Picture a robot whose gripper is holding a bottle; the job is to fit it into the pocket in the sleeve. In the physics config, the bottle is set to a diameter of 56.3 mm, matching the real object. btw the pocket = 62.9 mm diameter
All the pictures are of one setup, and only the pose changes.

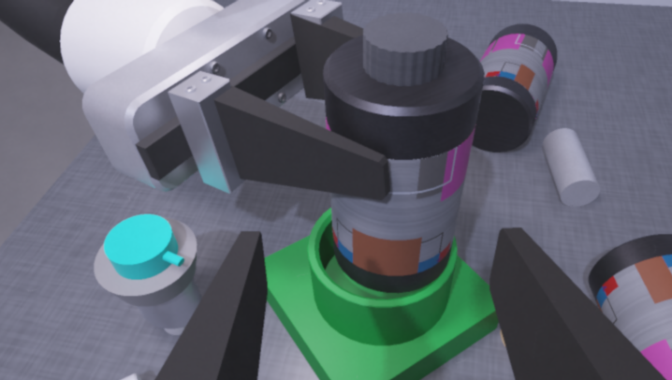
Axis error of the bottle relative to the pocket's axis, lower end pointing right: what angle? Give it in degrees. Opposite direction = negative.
-1
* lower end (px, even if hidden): (391, 248)

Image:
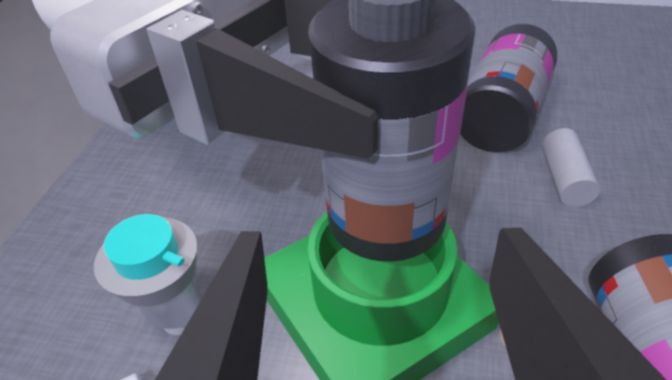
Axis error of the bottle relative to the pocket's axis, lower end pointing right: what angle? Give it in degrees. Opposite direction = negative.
0
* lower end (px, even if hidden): (386, 217)

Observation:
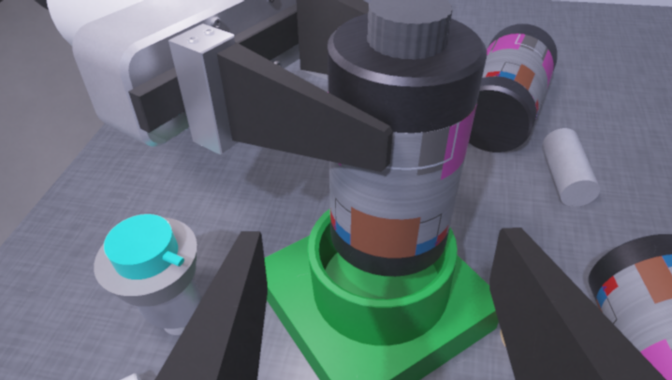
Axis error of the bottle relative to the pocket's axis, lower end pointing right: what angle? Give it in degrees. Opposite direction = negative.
-2
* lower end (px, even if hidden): (388, 234)

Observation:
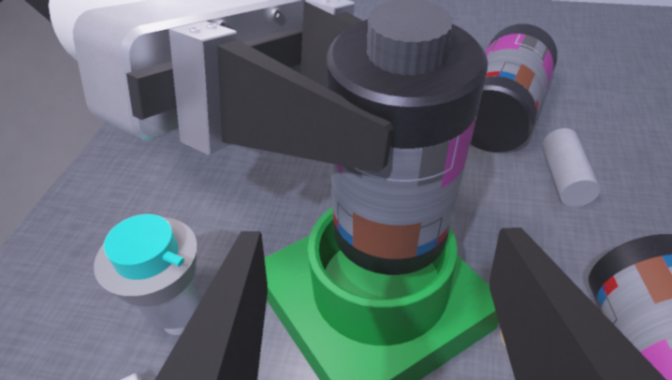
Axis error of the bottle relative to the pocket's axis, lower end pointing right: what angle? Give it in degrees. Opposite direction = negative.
-2
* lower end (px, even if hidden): (390, 230)

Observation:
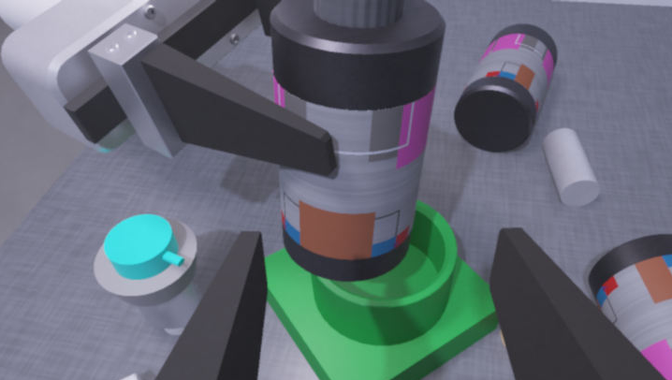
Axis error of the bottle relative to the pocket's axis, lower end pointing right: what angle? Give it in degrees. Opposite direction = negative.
-4
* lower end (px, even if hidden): (346, 237)

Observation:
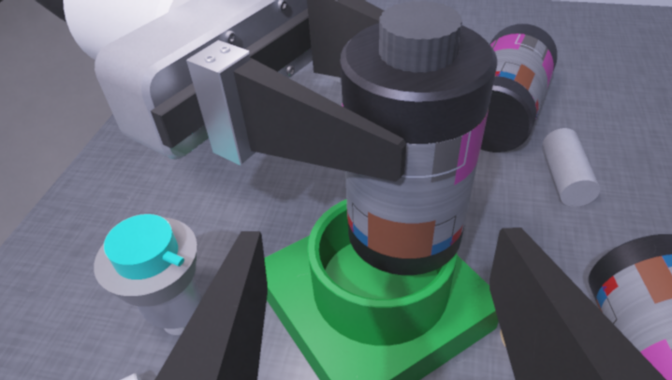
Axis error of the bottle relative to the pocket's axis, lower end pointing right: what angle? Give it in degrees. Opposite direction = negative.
0
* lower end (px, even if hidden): (404, 232)

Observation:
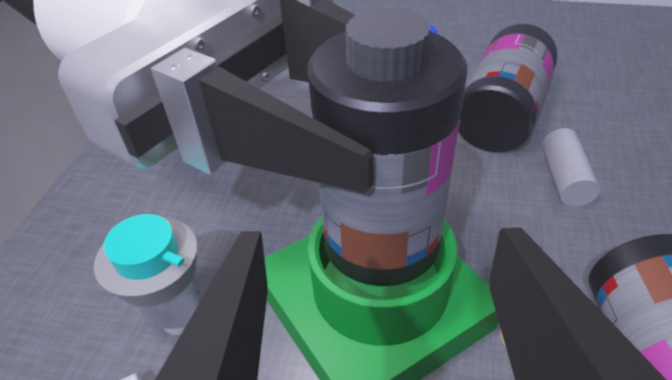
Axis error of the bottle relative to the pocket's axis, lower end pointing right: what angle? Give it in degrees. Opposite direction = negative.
0
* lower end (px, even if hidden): (381, 242)

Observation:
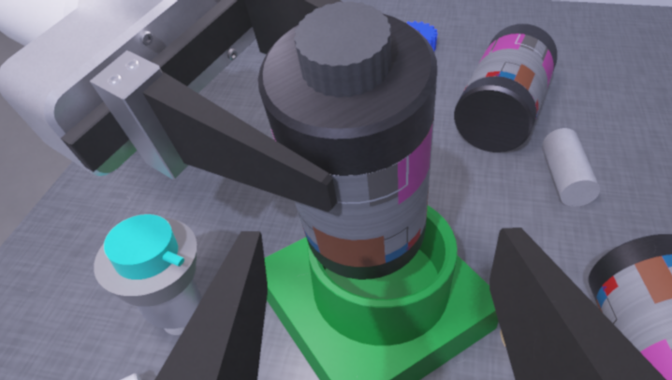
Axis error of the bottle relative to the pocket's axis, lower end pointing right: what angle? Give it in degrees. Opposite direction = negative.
3
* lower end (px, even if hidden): (365, 227)
